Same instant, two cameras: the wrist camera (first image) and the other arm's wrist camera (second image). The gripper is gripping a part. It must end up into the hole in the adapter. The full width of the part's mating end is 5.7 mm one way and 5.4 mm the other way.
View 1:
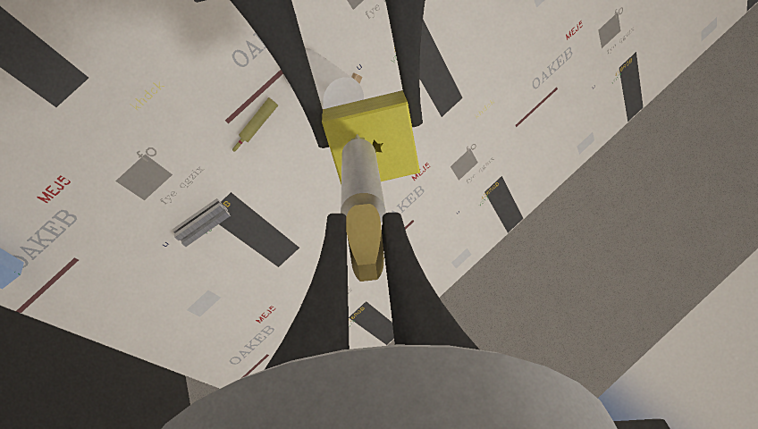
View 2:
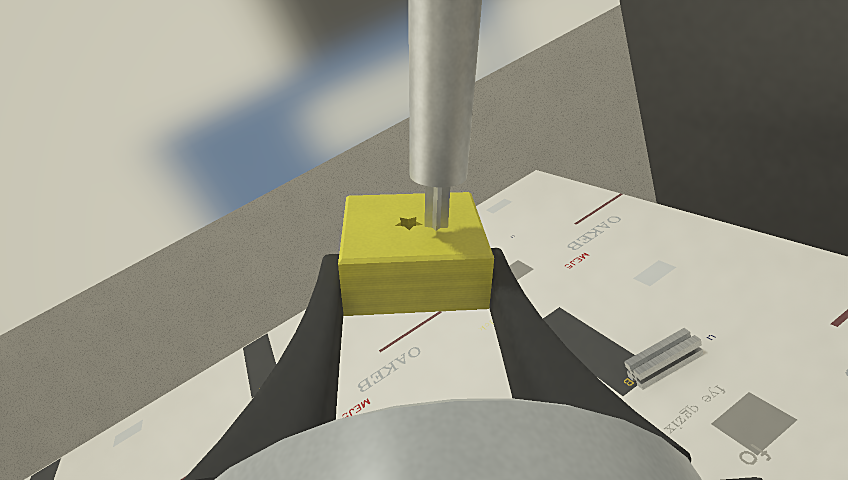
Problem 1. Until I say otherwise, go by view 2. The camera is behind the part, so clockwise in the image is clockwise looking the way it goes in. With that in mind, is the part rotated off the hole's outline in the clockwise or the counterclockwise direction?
It's rotated off in the clockwise direction.
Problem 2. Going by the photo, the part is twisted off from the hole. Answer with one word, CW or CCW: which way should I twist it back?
CCW
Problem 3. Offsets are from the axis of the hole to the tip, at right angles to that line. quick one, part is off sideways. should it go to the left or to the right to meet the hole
to the left
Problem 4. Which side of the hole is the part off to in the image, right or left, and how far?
Right, 6.9 mm
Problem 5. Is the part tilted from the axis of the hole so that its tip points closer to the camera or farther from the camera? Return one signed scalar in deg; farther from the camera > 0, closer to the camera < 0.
-2
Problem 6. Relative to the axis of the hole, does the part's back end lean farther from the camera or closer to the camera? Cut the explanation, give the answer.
Farther
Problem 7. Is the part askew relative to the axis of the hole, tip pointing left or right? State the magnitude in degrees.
1° left
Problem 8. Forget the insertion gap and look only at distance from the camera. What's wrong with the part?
Too close to the camera.
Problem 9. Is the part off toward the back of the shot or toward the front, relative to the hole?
Toward the front
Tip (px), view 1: [357, 140]
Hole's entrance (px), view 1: [375, 147]
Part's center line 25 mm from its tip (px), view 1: [360, 170]
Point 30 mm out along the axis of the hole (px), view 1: [382, 181]
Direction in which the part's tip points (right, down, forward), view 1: [-0.08, -0.58, 0.81]
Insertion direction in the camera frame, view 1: [-0.09, -0.55, 0.83]
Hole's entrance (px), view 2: [408, 222]
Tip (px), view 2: [436, 225]
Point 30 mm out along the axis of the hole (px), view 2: [407, 105]
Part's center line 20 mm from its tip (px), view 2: [439, 145]
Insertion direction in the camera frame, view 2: [-0.01, 0.84, 0.54]
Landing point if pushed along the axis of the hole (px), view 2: [436, 234]
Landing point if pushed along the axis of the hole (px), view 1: [357, 137]
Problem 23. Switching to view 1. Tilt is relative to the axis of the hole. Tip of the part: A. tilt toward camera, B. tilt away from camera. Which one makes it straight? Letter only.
B
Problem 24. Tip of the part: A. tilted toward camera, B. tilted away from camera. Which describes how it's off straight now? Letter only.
A
